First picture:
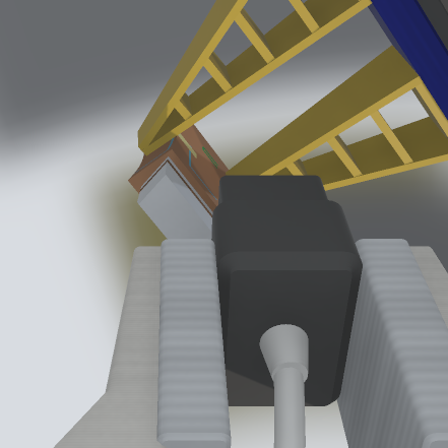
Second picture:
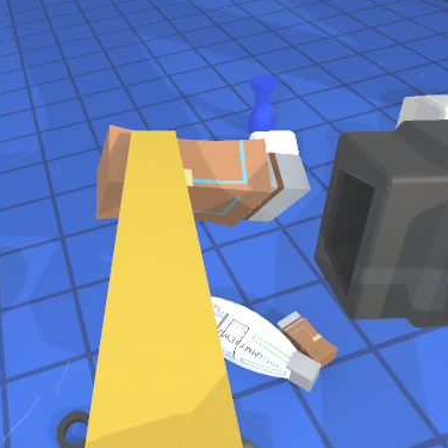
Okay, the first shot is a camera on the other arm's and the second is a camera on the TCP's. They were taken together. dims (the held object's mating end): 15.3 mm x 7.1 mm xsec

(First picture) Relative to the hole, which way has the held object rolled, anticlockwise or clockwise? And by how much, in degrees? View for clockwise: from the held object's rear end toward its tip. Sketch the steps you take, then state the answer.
Across its tip, its midline runs from (160, 230) to (193, 208)
Matched to the hole, that would run from (155, 218) to (197, 220)
So it's rolled about 38° clockwise
Answer: 38 degrees clockwise

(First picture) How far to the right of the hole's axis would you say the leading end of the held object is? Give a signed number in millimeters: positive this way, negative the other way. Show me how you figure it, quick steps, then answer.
Tip at (176, 219), hole at (265, 240)
Gap along the axis ≈ 3.9 mm
Pushed straight in, it lands at (176, 232)
Its miss has a component of 87.4 px to the left
Scale that way ≈ 6.27 px/mm
Offset = 87.4 / 6.27 = 13.9 mm
Answer: -13.9

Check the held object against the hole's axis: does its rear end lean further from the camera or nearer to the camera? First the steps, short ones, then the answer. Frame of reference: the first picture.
Tip at (176, 219)
30 mm back along its center line: (185, 156)
If it were straight, that would be at (175, 136)
The difference has a component of 20.2 px further from the camera
At about 4.49 px/mm, that's 20.2 / 4.49 = 4.5 mm
Its rear end leans asin(4.5 / 30) = 9° that way, so its tip points nearer to the camera
Answer: Further

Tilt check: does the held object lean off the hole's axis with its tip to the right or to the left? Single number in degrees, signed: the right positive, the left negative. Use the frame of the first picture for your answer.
-3

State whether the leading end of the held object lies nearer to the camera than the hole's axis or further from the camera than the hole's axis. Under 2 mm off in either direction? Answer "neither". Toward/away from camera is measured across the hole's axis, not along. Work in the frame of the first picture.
Nearer

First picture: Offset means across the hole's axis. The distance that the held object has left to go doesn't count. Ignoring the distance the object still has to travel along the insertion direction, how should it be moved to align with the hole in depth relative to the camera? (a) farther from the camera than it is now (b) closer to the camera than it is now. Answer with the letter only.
a
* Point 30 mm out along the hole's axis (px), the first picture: (248, 152)
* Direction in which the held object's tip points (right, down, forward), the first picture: [-0.07, 0.42, -0.90]
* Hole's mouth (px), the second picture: (344, 225)
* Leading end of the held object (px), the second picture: (287, 188)
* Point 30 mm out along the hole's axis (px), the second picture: (145, 231)
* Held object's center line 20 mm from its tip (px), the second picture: (177, 180)
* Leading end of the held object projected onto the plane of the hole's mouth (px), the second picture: (308, 187)
